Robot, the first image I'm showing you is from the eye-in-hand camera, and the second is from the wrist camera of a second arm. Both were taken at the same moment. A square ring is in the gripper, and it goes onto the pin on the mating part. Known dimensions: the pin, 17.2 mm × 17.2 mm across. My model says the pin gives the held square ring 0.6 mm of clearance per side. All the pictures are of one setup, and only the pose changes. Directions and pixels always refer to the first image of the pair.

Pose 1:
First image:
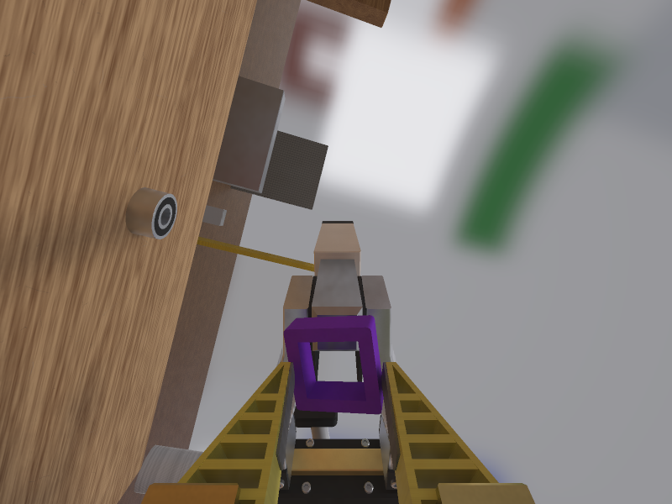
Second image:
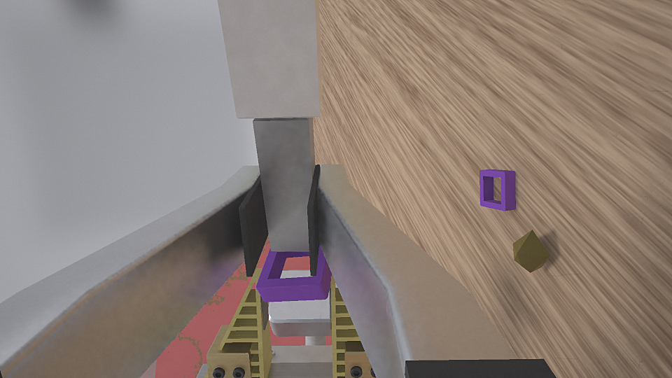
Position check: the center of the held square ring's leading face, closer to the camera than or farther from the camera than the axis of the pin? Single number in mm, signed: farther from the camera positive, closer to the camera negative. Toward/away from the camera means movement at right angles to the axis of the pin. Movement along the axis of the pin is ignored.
5
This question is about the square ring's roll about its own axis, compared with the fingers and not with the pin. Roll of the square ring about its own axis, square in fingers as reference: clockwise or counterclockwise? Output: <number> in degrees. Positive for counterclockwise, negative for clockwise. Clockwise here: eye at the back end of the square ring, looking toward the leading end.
8
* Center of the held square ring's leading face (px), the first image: [338, 355]
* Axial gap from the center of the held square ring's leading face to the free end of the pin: 5 mm

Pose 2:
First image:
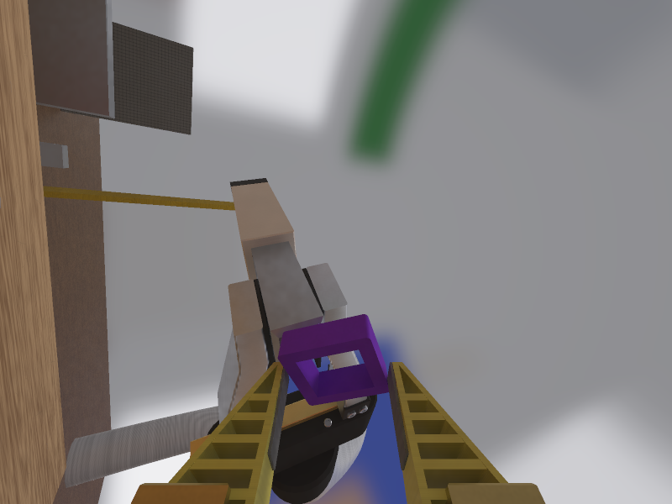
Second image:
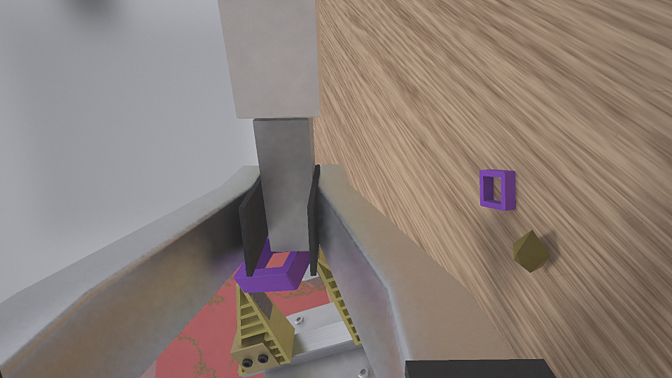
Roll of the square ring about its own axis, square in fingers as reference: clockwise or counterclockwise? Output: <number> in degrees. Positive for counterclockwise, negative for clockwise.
17
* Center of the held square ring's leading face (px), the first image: [336, 350]
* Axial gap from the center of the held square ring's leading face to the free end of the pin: 6 mm

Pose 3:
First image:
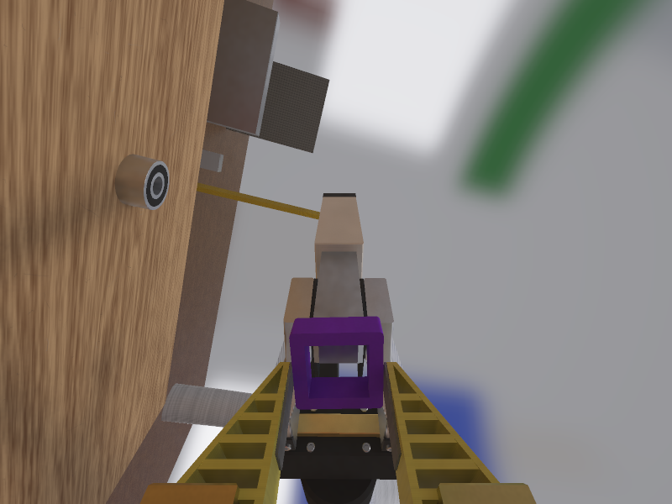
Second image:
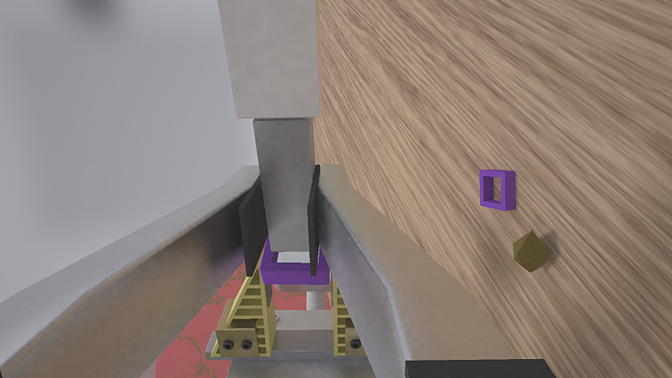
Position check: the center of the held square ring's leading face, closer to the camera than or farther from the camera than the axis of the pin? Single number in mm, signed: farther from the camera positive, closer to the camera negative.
-2
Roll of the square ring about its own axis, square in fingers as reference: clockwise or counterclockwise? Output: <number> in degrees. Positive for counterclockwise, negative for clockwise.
2
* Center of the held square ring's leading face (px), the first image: [338, 353]
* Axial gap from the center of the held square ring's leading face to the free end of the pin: 3 mm

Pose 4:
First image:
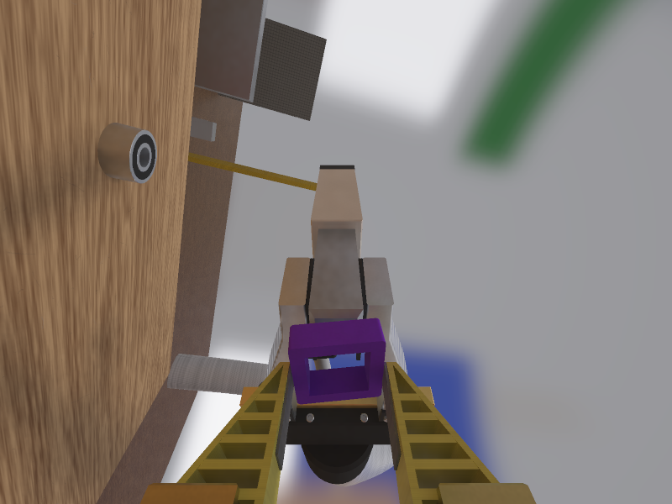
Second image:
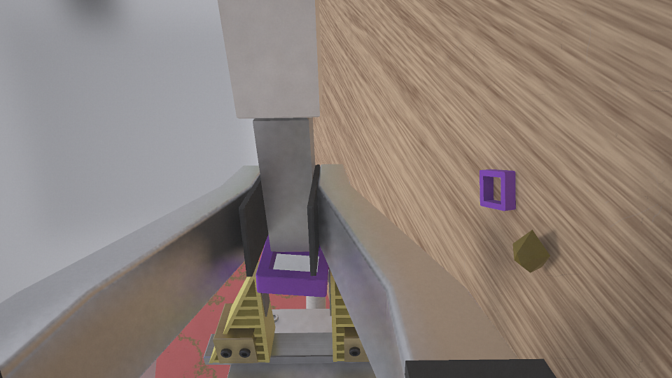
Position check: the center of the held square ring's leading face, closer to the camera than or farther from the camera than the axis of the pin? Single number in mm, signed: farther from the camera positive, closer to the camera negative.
4
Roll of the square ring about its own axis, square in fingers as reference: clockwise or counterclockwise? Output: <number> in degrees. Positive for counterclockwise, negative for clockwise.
2
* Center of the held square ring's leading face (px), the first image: [336, 350]
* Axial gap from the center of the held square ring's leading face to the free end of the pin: 4 mm

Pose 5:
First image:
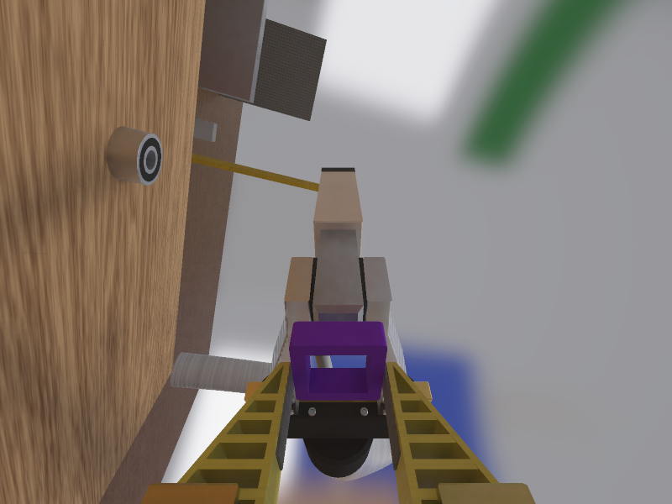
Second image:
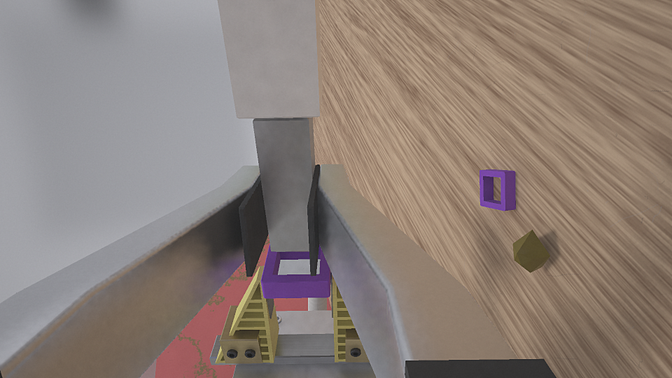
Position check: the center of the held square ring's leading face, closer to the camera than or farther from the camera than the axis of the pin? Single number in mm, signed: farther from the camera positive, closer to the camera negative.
0
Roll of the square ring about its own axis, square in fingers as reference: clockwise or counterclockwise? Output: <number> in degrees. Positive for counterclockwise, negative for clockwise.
0
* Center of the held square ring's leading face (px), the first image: [338, 350]
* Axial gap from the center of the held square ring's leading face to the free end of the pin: 9 mm

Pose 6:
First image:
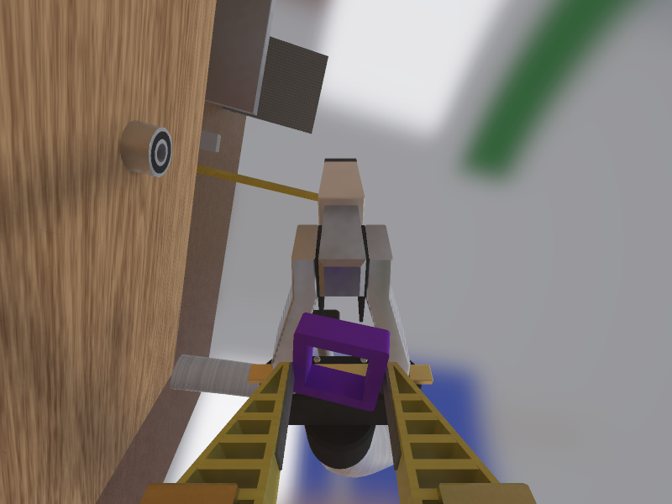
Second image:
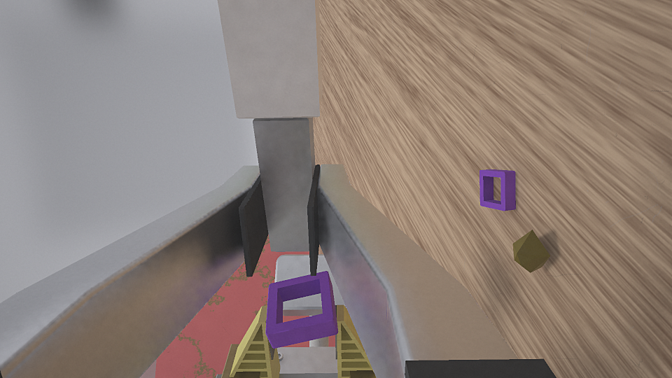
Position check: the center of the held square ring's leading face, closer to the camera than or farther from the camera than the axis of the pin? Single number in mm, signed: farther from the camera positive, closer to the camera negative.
11
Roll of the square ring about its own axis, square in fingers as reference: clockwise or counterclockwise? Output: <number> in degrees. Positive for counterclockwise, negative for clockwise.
-6
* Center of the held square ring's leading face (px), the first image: [341, 351]
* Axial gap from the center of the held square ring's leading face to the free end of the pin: 22 mm
